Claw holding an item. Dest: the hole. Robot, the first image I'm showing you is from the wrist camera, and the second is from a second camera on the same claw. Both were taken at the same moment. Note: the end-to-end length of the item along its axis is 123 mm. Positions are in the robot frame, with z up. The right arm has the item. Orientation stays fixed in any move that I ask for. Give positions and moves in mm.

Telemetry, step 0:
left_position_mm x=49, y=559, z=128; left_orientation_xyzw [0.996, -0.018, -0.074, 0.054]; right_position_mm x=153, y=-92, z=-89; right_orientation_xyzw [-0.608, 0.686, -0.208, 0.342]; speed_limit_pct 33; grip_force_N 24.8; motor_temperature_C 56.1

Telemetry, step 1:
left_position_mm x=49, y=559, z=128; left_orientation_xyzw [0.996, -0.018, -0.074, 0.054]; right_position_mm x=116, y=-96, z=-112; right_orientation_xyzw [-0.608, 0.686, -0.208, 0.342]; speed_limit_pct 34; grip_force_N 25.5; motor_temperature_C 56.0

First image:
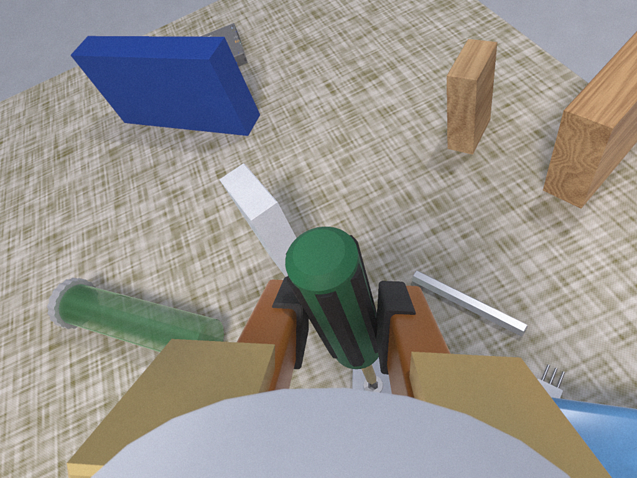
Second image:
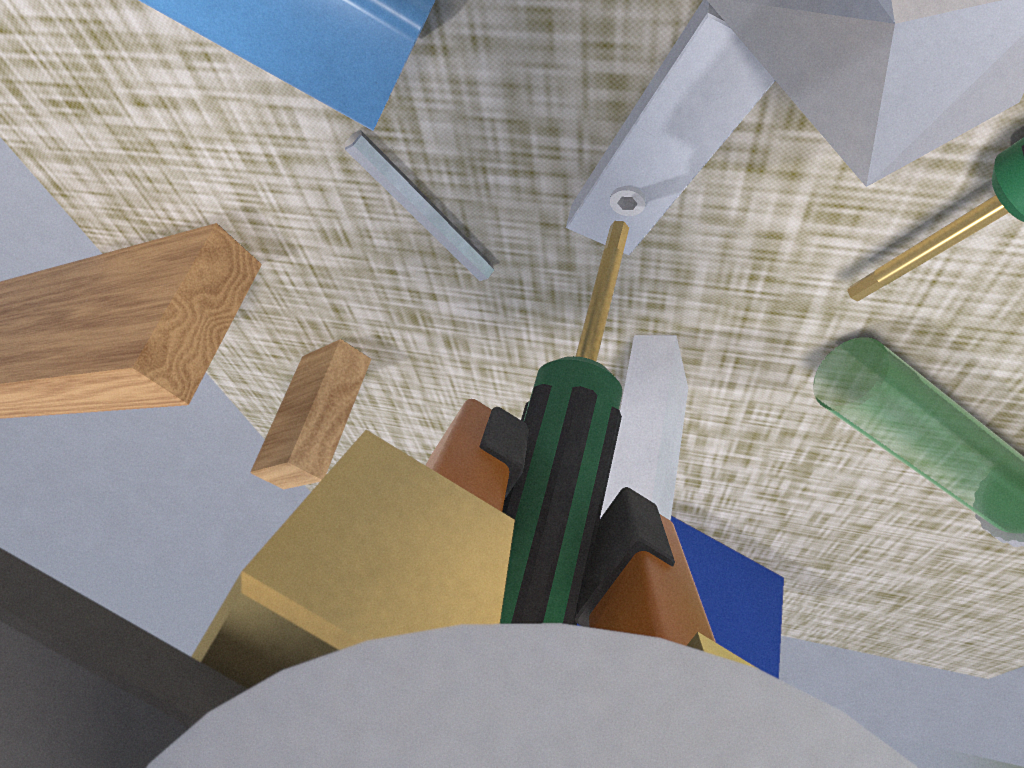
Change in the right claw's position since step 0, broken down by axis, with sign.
x=-37, y=-4, z=-23

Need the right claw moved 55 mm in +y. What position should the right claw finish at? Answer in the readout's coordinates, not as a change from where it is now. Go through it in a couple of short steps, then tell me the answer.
Now at x=116, y=-96, z=-112
Move by x=0, y=55, z=0
x: 116 + 0 = 116
y: -96 + 55 = -41
z: -112 + 0 = -112
Answer: x=116, y=-41, z=-112
